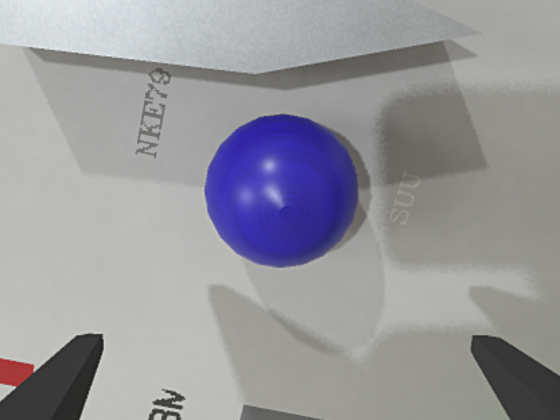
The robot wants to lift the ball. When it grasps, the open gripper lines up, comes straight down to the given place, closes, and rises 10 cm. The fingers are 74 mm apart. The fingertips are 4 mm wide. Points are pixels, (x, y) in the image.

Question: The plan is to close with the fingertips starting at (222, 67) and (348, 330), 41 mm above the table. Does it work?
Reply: No
